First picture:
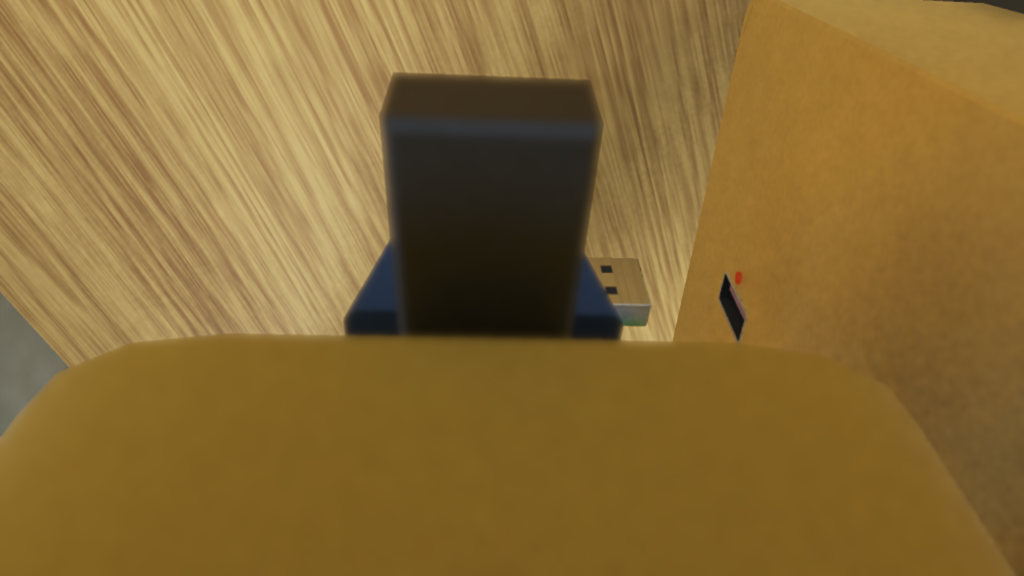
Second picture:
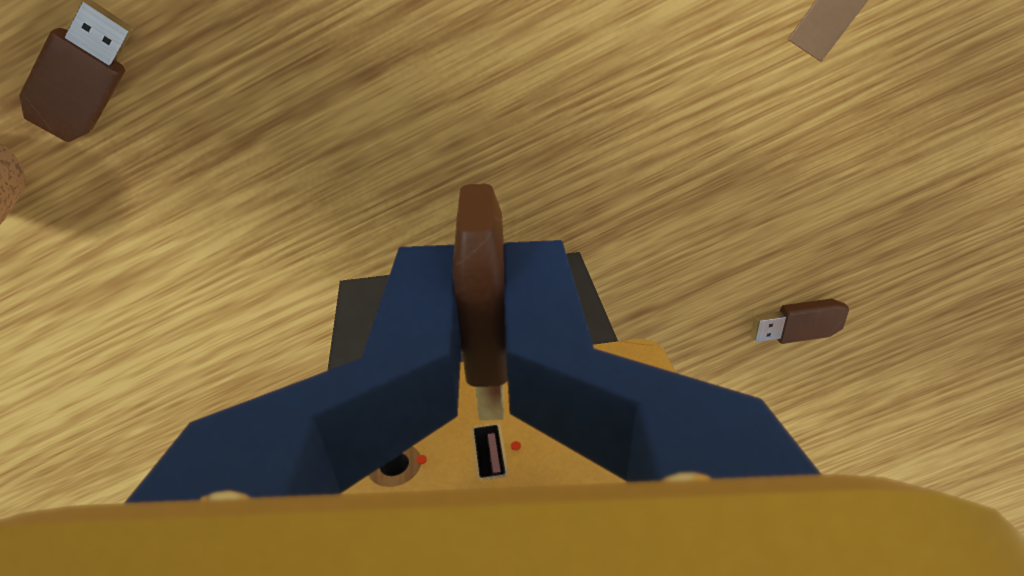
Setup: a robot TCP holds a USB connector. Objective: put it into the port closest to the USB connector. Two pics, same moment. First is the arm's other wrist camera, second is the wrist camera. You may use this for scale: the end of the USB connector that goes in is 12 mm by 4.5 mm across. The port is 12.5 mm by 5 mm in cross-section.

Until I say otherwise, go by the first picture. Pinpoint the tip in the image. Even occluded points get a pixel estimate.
(642, 291)
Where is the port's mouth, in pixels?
(731, 306)
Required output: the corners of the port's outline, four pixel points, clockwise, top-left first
(725, 272), (746, 315), (738, 342), (719, 297)
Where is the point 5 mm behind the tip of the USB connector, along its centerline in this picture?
(611, 290)
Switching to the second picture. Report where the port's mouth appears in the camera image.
(489, 450)
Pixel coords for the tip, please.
(491, 394)
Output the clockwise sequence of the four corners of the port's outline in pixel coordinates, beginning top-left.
(473, 428), (497, 424), (506, 474), (479, 478)
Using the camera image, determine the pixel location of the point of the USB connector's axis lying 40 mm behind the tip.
(476, 208)
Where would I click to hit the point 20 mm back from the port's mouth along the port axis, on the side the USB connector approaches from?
(481, 375)
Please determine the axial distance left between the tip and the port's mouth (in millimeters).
14.5 mm
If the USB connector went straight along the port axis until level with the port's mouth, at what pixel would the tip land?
(496, 447)
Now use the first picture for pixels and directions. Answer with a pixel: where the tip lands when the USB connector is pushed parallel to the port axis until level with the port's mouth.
(733, 296)
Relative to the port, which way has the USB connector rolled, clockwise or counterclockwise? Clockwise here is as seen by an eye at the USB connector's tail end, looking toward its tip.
Clockwise
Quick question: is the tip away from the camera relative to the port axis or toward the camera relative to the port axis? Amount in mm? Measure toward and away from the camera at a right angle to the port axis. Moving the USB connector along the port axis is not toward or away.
Toward, 0.4 mm
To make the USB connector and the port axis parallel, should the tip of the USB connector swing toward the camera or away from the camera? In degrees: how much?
Toward, 3°
